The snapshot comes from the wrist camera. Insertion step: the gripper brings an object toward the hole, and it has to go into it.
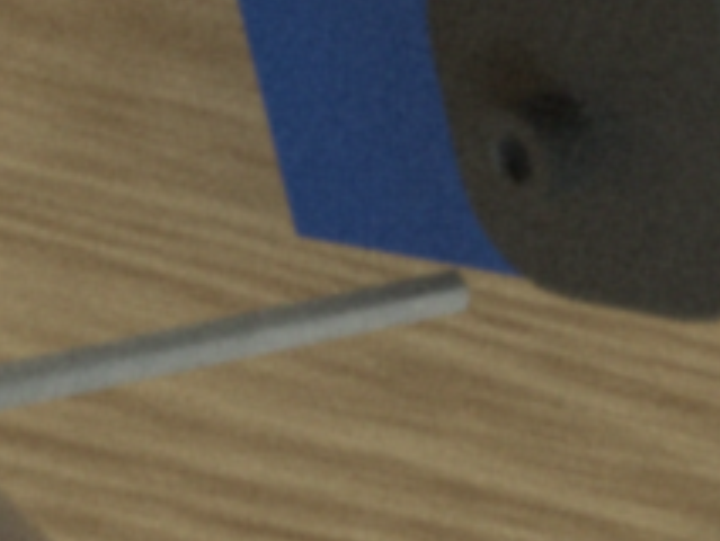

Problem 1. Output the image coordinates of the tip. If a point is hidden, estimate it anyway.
(456, 290)

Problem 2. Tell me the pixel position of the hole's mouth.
(511, 159)

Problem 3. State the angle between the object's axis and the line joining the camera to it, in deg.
55

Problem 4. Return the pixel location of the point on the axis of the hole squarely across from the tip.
(436, 188)

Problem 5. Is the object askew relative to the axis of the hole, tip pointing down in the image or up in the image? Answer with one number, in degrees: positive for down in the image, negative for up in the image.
9

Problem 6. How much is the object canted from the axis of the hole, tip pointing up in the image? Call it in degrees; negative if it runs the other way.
-9

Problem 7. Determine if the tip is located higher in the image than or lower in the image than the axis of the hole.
Lower

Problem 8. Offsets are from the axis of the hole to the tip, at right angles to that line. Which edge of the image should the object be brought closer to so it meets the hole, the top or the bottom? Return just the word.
top

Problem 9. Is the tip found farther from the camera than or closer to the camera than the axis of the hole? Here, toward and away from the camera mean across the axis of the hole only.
Farther

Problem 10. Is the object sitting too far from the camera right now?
Yes

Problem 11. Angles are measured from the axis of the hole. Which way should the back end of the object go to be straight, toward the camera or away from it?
Away from the camera, by 3°.

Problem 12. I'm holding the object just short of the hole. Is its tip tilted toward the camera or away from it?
Away from the camera.

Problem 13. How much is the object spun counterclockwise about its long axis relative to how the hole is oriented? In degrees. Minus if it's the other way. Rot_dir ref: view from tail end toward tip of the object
-15
